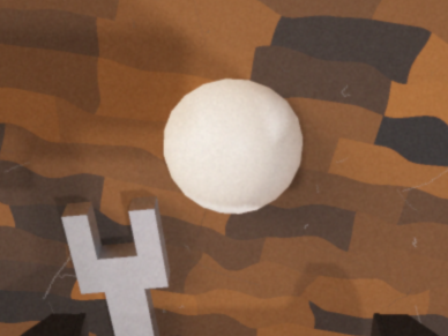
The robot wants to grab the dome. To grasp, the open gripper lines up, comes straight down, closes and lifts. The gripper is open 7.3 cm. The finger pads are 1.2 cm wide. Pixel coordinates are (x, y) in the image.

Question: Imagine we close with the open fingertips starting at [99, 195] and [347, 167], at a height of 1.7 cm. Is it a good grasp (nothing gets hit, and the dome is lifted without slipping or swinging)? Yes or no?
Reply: No
